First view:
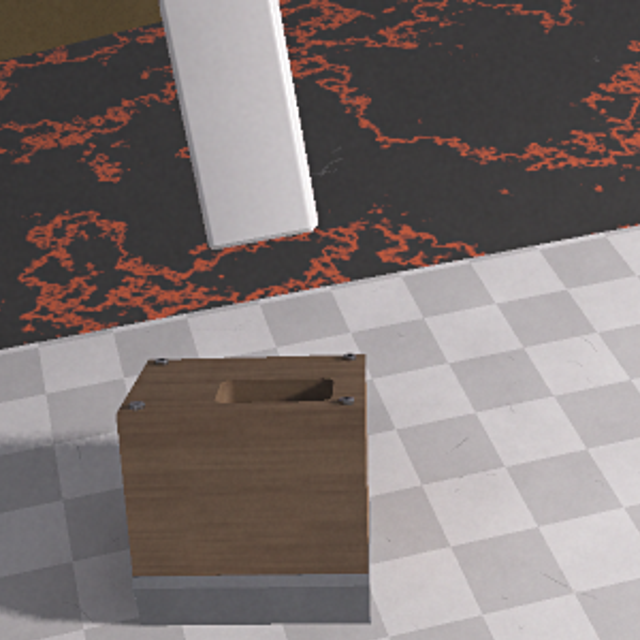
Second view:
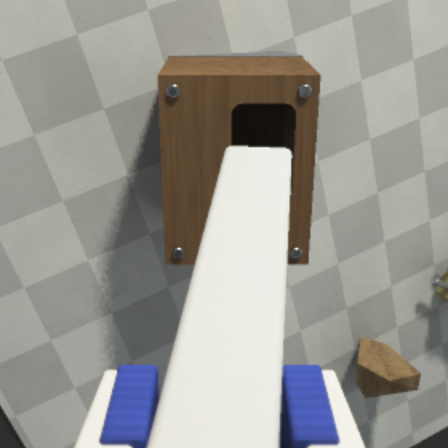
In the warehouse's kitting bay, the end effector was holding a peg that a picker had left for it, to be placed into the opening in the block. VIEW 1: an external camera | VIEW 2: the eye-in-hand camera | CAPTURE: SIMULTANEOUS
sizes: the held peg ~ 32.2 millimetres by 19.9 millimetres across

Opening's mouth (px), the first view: (275, 390)
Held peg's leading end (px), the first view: (265, 238)
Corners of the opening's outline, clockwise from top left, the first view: (222, 380), (334, 377), (331, 400), (213, 403)
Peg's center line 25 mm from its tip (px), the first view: (248, 153)
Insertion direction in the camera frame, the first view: [0.04, 0.92, 0.39]
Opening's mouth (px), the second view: (262, 152)
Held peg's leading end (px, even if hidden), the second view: (257, 194)
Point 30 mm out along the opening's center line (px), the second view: (268, 175)
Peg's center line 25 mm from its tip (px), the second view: (251, 235)
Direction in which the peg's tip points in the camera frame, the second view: [0.11, -0.55, 0.83]
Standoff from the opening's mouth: 46.4 mm
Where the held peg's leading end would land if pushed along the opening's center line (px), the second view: (250, 155)
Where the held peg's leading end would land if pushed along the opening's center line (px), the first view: (272, 386)
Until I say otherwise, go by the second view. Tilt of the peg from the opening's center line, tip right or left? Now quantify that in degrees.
8° right
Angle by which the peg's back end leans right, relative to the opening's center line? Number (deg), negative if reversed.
-8
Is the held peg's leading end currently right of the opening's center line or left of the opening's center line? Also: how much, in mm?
4.7 mm left
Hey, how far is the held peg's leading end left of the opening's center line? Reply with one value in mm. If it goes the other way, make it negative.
4.7
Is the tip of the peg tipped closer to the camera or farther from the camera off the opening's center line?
Closer
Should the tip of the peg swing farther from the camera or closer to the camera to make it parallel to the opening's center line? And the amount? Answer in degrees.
7° farther
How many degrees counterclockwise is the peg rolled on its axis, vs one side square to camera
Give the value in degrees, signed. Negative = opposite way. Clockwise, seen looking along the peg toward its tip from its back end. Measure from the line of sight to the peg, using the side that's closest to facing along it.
6
